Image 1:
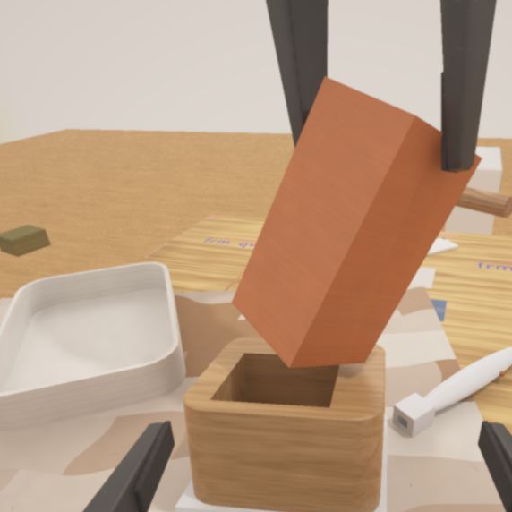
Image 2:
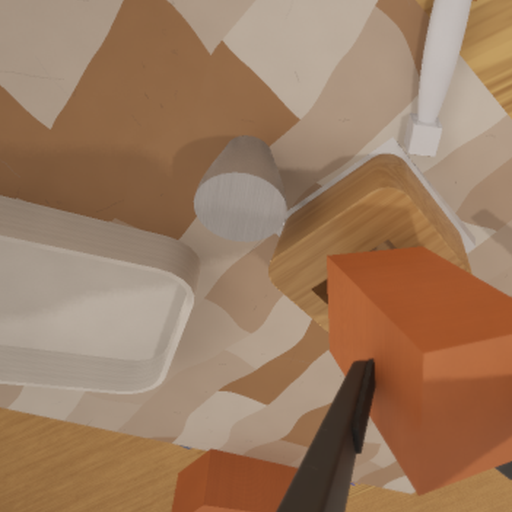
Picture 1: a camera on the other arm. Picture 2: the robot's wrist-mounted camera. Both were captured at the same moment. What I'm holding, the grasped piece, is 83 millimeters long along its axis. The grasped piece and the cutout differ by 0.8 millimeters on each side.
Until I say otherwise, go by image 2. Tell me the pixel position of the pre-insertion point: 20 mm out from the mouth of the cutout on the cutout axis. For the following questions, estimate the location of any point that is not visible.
(379, 324)
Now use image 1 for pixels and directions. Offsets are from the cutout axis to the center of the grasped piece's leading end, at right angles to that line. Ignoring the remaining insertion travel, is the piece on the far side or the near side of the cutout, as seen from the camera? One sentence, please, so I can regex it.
It is on the far side.
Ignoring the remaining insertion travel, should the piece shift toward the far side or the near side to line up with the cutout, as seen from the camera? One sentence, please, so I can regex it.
It should shift toward the near side.
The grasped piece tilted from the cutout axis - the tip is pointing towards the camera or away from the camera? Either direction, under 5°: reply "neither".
Away
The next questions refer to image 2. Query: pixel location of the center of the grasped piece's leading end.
(377, 297)
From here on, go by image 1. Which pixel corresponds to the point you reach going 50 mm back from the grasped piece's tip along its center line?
(358, 213)
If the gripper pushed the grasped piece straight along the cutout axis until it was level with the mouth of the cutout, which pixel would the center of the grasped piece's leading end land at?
(300, 368)
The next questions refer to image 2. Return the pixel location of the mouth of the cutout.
(379, 295)
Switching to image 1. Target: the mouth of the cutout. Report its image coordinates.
(281, 376)
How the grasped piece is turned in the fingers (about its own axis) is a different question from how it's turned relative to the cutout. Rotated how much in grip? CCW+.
-3.3°
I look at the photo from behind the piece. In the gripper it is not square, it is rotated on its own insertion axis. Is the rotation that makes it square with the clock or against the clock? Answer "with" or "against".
against
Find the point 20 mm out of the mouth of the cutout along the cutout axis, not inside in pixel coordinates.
(280, 326)
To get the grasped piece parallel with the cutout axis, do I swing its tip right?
Yes
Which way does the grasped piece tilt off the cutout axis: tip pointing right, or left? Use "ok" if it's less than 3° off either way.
Left
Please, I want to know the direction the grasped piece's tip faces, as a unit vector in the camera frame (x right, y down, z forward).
[-0.42, 0.83, 0.37]
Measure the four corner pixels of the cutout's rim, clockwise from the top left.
(244, 352), (341, 357), (329, 407), (209, 400)
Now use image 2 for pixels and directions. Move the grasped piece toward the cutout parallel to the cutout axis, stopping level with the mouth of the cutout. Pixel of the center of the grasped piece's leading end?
(377, 277)
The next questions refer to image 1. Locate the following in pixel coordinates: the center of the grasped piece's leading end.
(299, 333)
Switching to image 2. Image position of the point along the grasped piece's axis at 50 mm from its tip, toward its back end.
(433, 351)
